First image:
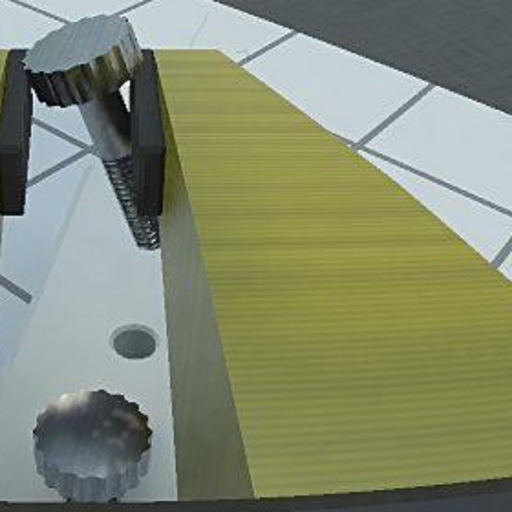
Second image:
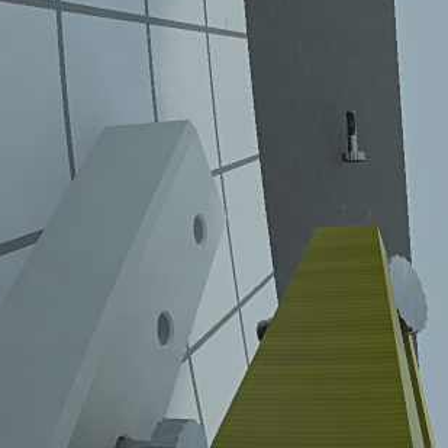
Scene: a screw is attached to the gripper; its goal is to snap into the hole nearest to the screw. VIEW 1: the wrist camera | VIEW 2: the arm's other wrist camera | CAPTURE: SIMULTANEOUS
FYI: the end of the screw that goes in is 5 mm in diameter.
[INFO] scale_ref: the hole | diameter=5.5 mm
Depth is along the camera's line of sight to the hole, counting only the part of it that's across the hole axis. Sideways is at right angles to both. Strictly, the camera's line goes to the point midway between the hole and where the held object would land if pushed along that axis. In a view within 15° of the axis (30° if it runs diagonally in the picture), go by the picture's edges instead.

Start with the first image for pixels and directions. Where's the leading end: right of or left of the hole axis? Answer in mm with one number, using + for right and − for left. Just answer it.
2

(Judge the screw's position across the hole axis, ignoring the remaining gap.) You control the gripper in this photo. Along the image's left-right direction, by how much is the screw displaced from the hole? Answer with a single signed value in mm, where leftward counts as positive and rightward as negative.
-2 mm

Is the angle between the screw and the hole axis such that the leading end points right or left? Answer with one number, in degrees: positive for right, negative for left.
21

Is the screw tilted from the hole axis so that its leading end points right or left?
Right

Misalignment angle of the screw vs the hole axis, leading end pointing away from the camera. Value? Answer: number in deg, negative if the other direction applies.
-1

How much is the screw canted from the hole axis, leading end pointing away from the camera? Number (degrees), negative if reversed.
-1
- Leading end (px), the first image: (155,238)
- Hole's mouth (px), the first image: (134,341)
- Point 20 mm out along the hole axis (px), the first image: (140,216)
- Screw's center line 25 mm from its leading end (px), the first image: (80,53)
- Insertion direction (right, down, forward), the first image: [0.00, 0.86, 0.52]
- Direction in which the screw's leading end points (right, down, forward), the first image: [0.35, 0.82, 0.45]
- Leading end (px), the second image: (264,334)
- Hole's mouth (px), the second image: (165,329)
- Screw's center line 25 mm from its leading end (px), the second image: (400,295)
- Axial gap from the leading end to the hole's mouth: 17 mm
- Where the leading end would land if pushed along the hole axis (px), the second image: (169,335)
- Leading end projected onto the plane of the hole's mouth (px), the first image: (149,341)
